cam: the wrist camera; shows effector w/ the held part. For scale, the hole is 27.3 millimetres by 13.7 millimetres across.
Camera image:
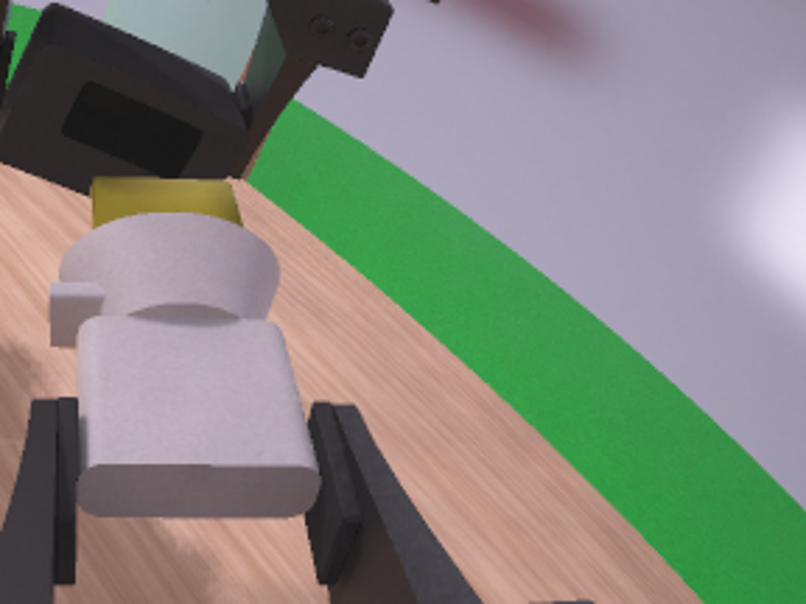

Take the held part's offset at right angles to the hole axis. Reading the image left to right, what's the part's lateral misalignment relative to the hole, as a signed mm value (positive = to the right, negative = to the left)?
+3.2 mm
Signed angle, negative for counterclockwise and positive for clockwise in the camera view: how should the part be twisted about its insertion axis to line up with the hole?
24°
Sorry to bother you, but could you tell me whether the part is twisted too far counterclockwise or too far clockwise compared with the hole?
Counterclockwise
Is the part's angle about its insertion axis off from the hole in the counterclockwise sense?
Yes.
